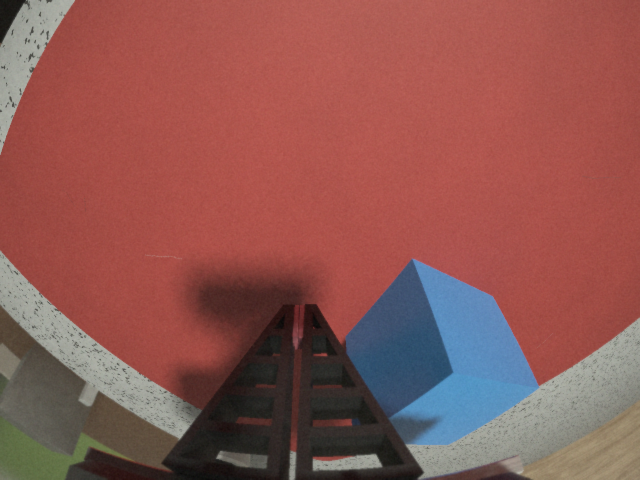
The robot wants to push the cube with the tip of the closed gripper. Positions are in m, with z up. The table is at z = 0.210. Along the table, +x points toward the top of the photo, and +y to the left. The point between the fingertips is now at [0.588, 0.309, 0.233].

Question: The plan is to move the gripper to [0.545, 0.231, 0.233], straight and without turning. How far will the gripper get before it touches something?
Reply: About 0.019 m

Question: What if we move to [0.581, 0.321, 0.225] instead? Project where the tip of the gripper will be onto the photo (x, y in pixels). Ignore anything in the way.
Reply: [275, 307]
